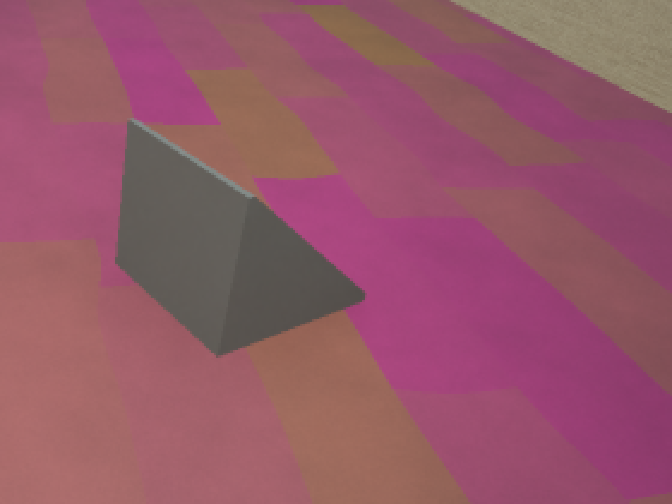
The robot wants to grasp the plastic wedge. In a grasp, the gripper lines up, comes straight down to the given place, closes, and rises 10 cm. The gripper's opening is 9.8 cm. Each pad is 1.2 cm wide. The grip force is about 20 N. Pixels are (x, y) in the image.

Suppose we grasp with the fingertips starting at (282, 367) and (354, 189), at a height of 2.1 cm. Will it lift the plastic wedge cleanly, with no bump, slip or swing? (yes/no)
no
